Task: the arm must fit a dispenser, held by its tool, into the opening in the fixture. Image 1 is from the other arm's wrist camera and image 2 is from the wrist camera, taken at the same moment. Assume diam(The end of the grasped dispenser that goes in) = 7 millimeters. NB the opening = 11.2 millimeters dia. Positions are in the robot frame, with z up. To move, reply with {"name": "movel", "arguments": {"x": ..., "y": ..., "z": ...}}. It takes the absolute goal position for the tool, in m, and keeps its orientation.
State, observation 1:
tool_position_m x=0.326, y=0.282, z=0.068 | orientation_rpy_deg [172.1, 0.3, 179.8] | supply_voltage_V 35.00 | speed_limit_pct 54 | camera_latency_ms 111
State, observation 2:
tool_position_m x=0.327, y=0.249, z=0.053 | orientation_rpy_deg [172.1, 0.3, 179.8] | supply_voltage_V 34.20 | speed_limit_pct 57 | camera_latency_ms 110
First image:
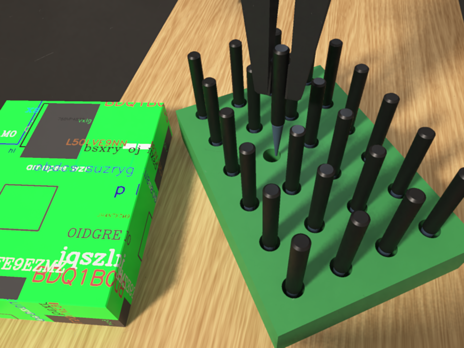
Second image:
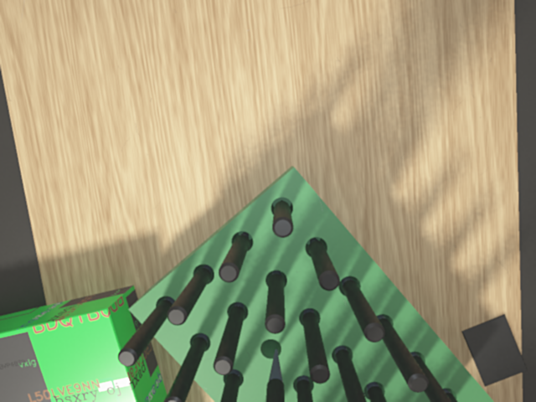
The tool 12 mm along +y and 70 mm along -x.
{"name": "movel", "arguments": {"x": 0.257, "y": 0.261, "z": 0.053}}

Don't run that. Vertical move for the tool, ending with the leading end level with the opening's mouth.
{"name": "movel", "arguments": {"x": 0.327, "y": 0.249, "z": 0.052}}
